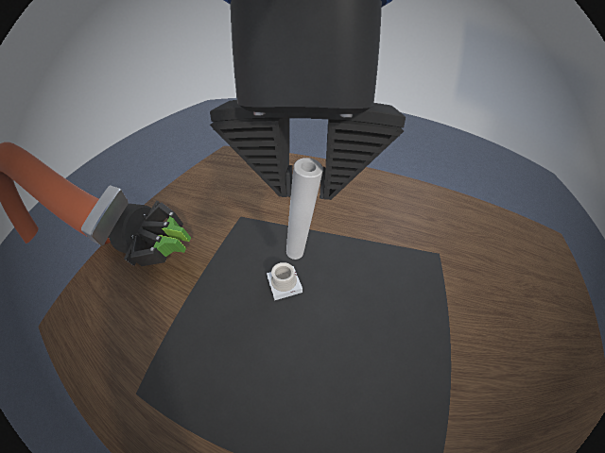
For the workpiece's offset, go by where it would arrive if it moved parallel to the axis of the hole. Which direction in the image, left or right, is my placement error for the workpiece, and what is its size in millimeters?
Right, 13 mm
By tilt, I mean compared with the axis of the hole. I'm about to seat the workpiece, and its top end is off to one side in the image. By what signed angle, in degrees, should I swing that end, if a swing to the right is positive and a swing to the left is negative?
-4°
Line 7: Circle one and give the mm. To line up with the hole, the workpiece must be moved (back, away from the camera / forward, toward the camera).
Back, away from the camera, 3 mm
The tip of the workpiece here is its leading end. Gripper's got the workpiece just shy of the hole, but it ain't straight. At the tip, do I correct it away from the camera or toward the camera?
Toward
